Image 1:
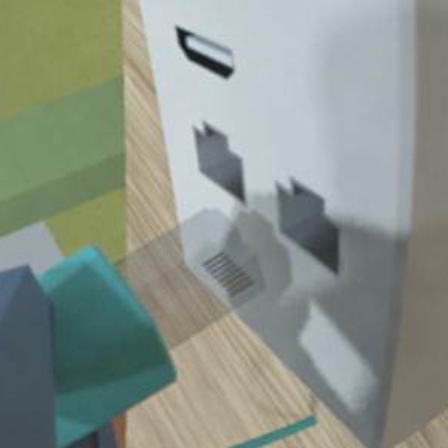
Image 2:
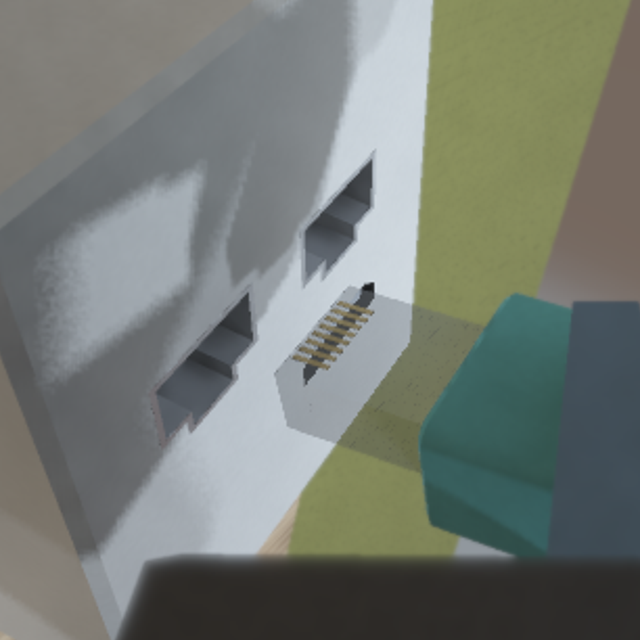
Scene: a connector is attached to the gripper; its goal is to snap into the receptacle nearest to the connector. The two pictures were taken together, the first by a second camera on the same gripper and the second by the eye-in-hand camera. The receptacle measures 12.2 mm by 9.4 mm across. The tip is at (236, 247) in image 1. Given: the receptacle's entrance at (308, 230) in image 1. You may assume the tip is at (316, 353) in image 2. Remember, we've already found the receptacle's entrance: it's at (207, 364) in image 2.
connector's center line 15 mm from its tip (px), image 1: (136, 309)
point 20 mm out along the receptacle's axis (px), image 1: (171, 297)
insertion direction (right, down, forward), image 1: [0.91, -0.37, 0.19]
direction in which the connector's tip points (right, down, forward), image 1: [0.86, -0.50, 0.08]
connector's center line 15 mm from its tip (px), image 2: (469, 403)
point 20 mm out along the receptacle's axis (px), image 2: (409, 460)
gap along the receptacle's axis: 8 mm
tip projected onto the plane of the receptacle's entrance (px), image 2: (239, 317)
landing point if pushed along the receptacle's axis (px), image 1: (286, 222)
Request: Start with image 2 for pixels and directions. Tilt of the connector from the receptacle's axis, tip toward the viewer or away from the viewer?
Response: away
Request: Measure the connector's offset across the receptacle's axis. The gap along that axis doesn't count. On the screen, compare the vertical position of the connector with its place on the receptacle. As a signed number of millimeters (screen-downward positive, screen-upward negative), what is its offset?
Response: -5 mm
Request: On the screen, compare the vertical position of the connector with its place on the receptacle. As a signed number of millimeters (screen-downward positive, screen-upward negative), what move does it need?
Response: +5 mm
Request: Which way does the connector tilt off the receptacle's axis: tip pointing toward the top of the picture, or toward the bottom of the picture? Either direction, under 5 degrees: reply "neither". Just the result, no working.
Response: down
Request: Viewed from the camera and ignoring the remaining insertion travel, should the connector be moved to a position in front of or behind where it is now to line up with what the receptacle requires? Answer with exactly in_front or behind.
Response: in_front
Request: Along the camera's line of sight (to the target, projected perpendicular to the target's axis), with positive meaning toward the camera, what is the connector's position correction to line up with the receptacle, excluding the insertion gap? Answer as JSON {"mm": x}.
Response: {"mm": 1}
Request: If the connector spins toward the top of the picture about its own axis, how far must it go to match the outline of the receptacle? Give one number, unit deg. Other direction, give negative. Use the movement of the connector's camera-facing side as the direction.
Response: -3
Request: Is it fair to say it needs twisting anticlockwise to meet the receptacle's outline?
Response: Yes
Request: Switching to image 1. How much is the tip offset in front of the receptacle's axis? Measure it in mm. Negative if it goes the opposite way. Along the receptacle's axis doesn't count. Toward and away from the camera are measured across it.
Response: -4
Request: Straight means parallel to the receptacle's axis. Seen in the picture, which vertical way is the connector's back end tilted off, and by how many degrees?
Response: Down, 6°
